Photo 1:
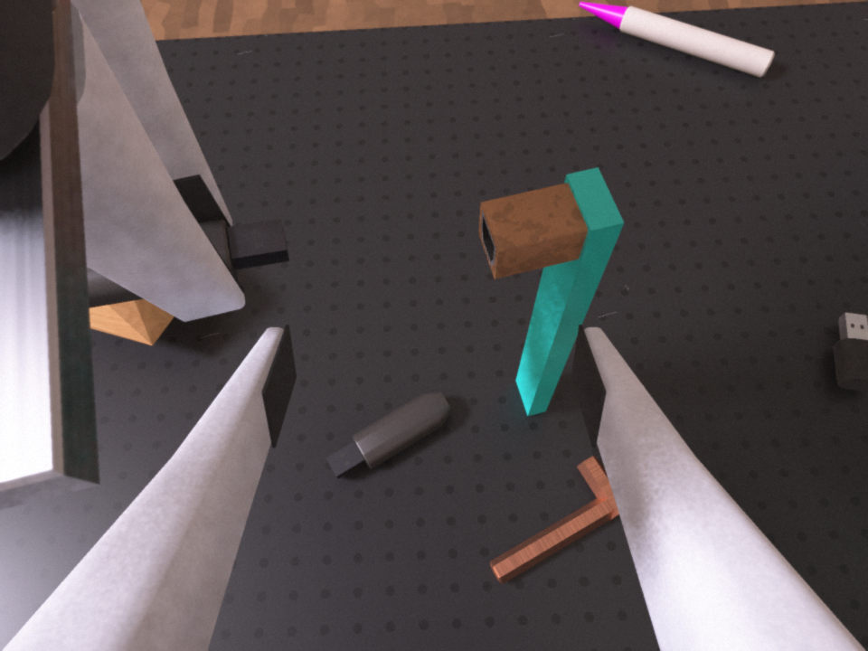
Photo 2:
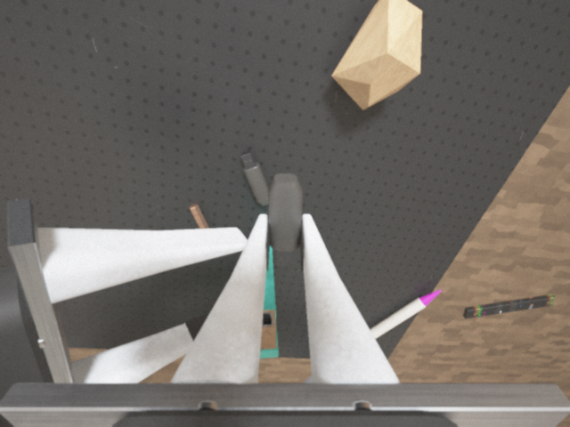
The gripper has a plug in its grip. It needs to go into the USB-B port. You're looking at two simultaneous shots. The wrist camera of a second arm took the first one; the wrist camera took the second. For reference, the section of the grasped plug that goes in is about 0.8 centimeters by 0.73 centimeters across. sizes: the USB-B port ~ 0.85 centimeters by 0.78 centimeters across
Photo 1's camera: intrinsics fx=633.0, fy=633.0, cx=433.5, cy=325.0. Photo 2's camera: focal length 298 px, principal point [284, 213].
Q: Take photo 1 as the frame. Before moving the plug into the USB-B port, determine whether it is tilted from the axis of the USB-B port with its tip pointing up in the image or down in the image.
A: down

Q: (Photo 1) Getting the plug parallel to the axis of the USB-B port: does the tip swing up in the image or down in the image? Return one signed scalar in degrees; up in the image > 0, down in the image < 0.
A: 4

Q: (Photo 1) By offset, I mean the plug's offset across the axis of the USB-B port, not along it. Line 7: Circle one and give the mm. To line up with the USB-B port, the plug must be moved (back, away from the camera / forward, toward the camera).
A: Forward, toward the camera, 7 mm

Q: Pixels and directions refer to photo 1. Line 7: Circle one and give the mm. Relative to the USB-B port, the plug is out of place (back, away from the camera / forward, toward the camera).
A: Back, away from the camera, 7 mm

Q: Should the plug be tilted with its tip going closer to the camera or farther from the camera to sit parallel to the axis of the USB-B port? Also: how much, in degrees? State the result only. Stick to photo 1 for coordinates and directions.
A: closer, 6 degrees

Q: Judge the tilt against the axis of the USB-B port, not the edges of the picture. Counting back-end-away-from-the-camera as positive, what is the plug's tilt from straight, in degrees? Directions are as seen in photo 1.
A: -6 degrees
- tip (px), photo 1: [286, 242]
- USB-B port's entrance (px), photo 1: [487, 241]
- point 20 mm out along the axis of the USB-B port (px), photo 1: [400, 261]
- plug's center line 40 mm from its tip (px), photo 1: [96, 272]
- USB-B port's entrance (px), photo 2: [264, 319]
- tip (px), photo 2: [284, 260]
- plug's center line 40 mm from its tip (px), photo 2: [285, 196]
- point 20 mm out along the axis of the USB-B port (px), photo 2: [262, 295]
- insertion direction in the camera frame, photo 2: [0.00, 0.84, 0.54]
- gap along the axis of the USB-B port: 44 mm
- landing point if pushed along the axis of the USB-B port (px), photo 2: [284, 317]
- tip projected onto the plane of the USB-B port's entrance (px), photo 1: [473, 200]

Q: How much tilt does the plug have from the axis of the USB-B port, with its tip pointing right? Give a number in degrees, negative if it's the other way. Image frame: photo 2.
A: 0
